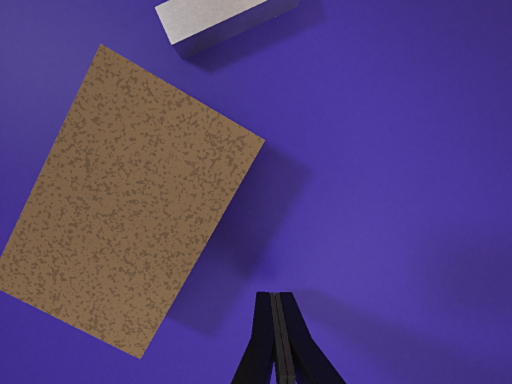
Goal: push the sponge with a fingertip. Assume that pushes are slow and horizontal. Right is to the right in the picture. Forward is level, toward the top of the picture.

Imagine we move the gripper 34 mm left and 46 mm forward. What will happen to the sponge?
It slides, and turns counterclockwise by about 20° (seen from above).

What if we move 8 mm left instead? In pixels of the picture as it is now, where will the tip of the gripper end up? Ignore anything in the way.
(255, 302)

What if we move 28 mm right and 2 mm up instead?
(341, 303)
